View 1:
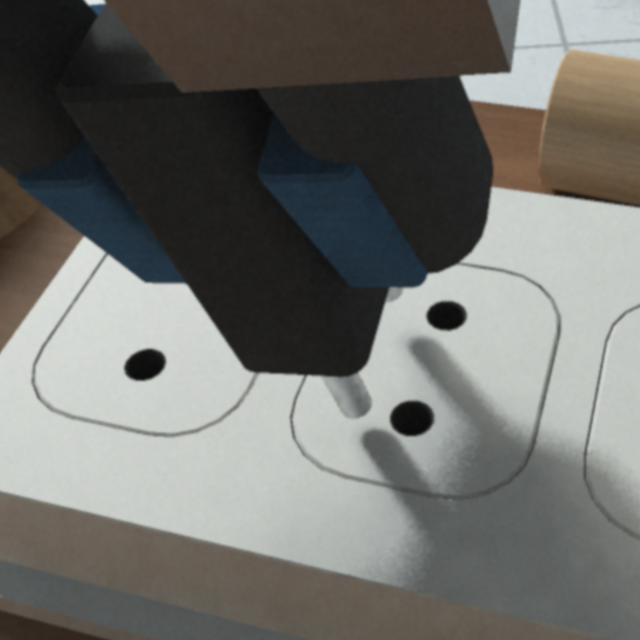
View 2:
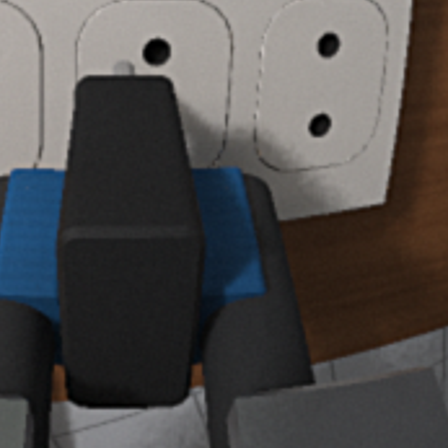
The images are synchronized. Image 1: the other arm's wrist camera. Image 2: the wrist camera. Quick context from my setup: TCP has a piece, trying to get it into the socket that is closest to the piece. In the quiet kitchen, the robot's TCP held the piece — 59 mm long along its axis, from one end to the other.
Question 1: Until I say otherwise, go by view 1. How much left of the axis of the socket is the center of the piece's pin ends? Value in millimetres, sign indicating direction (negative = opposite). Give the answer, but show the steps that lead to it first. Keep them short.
Tip at [374, 347], socket at [430, 364]
Gap along the axis ≈ 3.9 mm
Pushed straight in, it lands at [376, 365]
Its miss has a component of 53.8 px left
Scale that way ≈ 7.13 px/mm
Offset = 53.8 / 7.13 = 7.5 mm
Final answer: +7.5
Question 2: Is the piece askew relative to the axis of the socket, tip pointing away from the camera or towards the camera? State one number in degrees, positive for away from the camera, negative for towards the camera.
+4
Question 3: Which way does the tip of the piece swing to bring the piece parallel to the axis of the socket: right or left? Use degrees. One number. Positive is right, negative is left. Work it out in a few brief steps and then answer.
Tip at [374, 347]
30 mm back along its center line: [301, 196]
If it were straight, that would be at [354, 177]
The difference has a component of 54.3 px left
At about 8.82 px/mm, that's 54.3 / 8.82 = 6.2 mm
Its rear end leans asin(6.2 / 30) = 12° that way, so its tip points right
Final answer: -12
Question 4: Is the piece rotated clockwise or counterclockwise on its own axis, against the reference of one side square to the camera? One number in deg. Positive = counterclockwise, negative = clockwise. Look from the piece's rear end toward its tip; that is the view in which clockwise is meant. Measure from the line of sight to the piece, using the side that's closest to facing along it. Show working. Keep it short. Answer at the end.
Across its tip, its midline runs from [360, 346] to [388, 348]
Square to the camera, that would run from [360, 354] to [387, 340]
So it's rolled about 34° clockwise
Final answer: -34
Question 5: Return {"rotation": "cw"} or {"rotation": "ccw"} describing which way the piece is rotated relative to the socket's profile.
{"rotation": "ccw"}
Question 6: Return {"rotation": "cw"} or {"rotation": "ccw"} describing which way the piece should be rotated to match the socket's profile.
{"rotation": "cw"}
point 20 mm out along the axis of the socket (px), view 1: [425, 262]
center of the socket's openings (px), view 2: [154, 96]
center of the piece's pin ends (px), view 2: [123, 113]
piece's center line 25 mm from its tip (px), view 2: [125, 181]
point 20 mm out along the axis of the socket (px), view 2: [181, 131]
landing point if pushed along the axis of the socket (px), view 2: [119, 106]
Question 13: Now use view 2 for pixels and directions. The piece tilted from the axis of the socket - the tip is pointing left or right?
right
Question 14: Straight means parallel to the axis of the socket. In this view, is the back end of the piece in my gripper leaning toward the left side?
Yes
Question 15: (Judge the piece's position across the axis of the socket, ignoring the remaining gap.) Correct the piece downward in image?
No
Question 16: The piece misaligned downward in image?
Yes
